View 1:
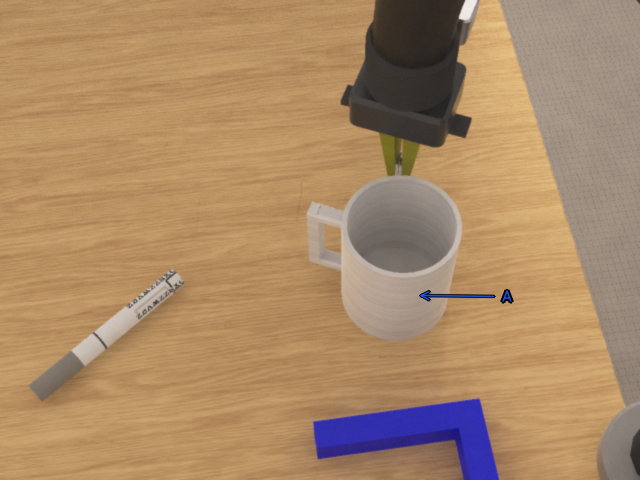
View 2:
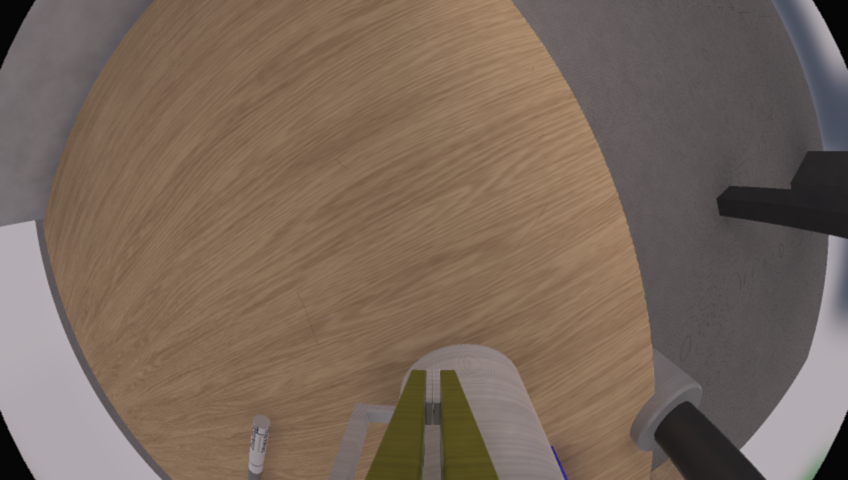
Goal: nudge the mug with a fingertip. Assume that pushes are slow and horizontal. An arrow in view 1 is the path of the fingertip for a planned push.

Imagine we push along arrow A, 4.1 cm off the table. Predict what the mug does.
It slides, and turns clockwise by about 15° (seen from above).
